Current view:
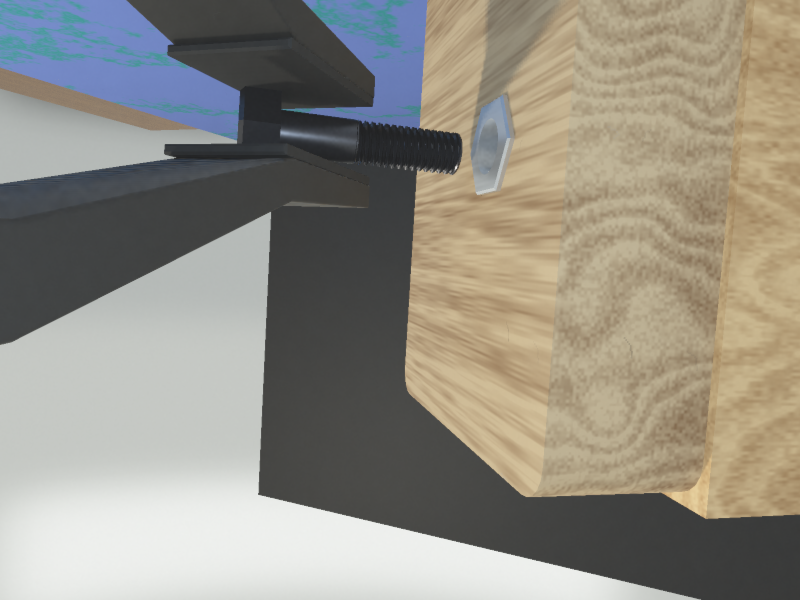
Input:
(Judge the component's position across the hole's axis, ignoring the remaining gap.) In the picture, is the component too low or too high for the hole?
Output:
It's too low in the picture.
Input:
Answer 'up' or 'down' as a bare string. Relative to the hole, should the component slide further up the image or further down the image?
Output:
up
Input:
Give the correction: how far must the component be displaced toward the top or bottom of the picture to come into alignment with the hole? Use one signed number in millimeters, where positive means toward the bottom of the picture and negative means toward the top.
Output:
-1.9 mm
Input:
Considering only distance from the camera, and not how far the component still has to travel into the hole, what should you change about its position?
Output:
Move it closer to the camera
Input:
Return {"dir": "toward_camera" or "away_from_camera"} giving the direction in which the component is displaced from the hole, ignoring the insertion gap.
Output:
{"dir": "away_from_camera"}
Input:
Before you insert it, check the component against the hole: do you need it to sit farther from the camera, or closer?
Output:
Closer
